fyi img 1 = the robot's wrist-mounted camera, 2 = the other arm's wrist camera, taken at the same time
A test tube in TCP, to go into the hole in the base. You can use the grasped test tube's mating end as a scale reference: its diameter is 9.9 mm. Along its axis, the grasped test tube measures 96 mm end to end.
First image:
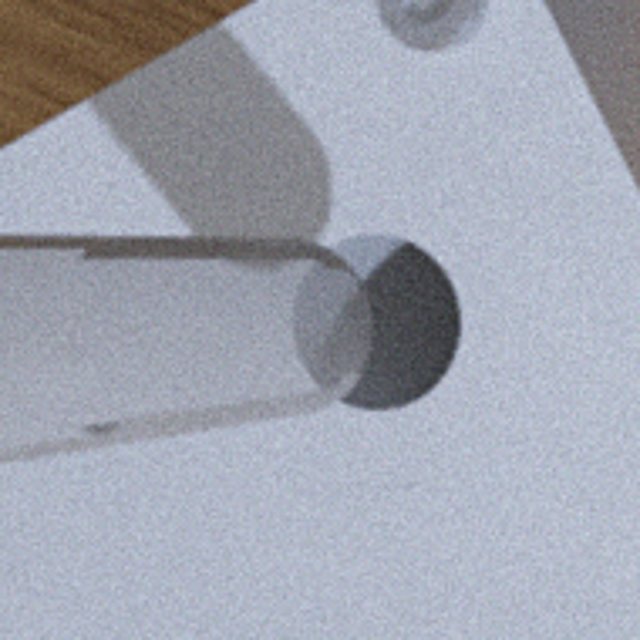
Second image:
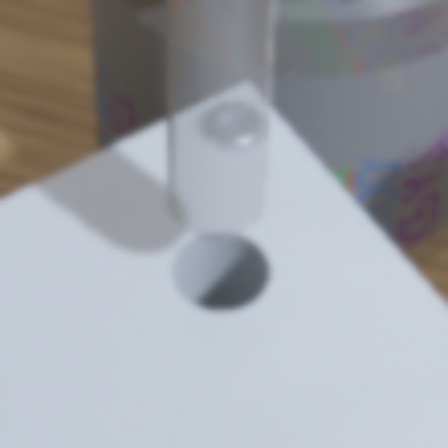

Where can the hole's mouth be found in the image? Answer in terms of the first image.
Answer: [375, 322]
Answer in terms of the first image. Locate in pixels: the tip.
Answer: [295, 326]
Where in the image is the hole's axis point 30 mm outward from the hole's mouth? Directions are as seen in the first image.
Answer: [172, 337]
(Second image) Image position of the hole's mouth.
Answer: [221, 271]
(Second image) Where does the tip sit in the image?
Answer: [215, 205]
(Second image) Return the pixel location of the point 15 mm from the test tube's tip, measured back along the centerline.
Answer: [218, 110]
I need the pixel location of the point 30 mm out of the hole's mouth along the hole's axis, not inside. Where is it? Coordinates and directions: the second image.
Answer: [226, 86]
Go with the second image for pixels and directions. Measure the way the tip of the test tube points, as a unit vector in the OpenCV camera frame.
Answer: [0.02, 0.64, 0.77]
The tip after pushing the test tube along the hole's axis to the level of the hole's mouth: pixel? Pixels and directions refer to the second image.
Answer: [214, 271]
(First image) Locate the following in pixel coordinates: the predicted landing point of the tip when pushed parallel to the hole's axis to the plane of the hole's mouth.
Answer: [364, 321]
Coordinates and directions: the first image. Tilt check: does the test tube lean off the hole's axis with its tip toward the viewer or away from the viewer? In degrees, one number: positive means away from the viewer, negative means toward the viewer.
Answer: 0
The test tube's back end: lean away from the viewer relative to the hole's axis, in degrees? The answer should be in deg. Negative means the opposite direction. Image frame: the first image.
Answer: 0
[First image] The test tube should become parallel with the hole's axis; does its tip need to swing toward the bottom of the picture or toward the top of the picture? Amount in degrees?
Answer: 0°
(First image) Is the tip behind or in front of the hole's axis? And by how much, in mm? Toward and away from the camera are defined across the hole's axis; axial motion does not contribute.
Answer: behind, 0.7 mm
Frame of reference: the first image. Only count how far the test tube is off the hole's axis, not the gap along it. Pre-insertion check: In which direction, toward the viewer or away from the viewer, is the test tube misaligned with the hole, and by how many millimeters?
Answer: Away from the viewer, 0.7 mm
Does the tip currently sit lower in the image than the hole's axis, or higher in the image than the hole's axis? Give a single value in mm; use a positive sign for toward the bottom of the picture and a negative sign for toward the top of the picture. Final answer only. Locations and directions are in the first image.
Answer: -0.1
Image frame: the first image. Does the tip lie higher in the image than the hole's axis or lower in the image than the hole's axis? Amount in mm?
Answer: higher, 0.1 mm
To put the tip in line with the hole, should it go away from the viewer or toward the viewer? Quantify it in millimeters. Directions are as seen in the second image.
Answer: 0.0 mm
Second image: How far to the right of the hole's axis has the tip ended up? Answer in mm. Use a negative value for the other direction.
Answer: -0.7
